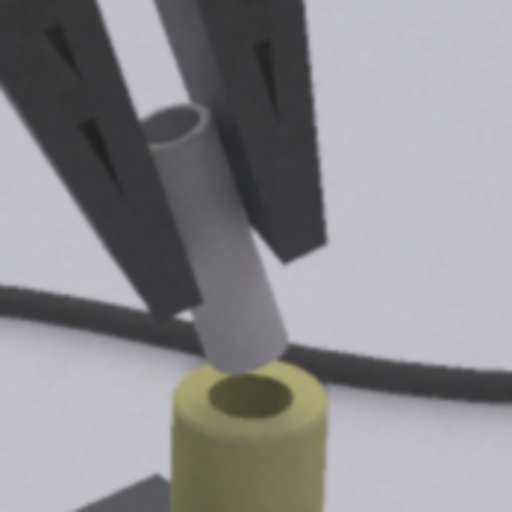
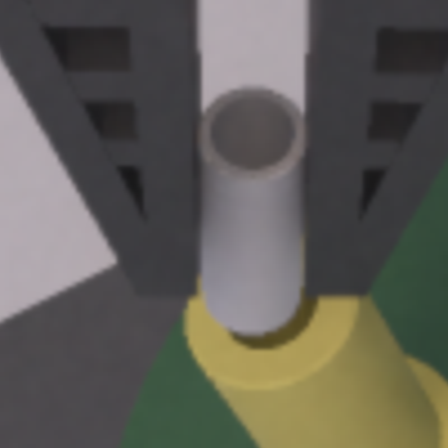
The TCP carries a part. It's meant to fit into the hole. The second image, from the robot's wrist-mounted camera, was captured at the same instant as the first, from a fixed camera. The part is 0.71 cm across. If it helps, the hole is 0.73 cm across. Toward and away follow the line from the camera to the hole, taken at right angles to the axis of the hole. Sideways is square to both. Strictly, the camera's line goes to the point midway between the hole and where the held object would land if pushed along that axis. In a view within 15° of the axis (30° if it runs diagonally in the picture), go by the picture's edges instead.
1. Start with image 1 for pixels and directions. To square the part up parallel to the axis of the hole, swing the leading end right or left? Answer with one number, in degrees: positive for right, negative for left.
-18
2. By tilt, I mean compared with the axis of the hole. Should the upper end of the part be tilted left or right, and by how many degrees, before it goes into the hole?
Right, 18 degrees
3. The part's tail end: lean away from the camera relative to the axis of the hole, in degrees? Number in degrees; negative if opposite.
-4
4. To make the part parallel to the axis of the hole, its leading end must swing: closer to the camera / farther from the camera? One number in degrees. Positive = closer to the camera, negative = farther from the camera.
4
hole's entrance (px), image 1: (250, 396)
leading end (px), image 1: (248, 348)
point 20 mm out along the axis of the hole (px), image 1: (257, 188)
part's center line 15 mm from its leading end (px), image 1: (196, 204)
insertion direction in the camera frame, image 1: [-0.02, 0.89, 0.46]
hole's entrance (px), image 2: (269, 305)
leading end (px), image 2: (251, 289)
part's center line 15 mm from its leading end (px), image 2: (252, 190)
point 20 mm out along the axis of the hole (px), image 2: (179, 168)
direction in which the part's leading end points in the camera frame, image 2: [-0.02, 0.50, 0.87]
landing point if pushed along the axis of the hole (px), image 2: (269, 316)
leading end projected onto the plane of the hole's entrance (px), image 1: (247, 391)
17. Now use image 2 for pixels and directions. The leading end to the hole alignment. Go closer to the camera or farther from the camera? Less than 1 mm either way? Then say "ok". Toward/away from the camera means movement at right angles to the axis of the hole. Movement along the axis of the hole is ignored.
ok
